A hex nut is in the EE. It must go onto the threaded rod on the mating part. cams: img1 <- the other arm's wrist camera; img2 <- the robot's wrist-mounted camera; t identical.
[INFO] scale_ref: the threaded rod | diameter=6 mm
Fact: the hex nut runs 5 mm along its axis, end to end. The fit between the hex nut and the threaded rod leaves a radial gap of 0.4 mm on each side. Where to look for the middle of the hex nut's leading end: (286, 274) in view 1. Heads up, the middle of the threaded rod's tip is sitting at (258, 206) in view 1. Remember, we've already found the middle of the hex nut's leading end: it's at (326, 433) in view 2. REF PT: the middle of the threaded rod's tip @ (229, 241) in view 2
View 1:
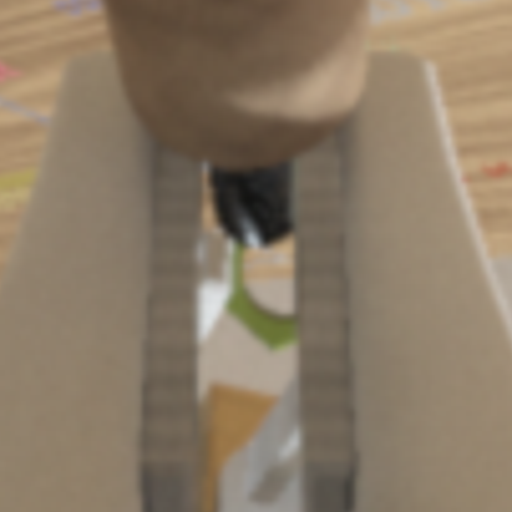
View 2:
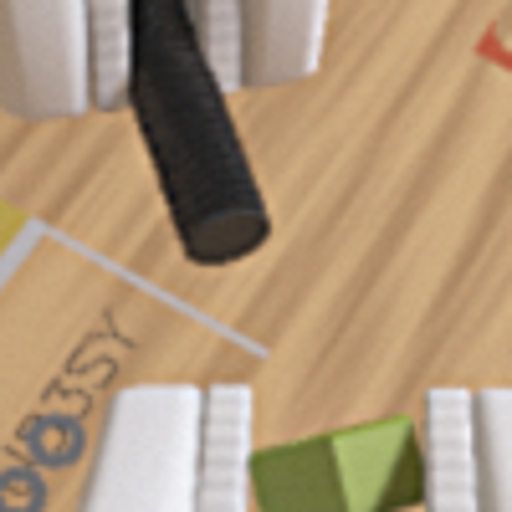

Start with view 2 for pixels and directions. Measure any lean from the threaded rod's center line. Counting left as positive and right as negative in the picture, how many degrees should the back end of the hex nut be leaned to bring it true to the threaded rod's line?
-7°
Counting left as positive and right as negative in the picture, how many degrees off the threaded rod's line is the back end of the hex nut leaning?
7°
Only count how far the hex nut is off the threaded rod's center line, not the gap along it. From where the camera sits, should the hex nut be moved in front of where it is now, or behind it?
in front
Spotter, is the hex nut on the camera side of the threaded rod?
No
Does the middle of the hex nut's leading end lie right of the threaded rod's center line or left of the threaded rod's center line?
Right
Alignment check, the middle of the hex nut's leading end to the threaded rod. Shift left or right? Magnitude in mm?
1 mm left
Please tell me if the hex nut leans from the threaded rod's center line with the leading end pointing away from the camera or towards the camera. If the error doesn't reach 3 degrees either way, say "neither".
Towards
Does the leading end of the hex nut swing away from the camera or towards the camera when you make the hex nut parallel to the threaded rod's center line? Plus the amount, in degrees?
23 degrees away
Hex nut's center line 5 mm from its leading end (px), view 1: (286, 267)
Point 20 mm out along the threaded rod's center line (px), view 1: (268, 304)
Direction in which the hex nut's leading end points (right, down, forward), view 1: [-0.03, -0.17, -0.99]
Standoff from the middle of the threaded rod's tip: 14 mm
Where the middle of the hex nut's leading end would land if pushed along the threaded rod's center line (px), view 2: (252, 238)
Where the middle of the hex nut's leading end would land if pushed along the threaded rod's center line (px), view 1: (281, 203)
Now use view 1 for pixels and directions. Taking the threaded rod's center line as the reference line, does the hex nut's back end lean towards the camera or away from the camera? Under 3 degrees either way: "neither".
Away
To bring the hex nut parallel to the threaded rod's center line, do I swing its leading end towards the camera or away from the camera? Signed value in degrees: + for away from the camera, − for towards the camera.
+24
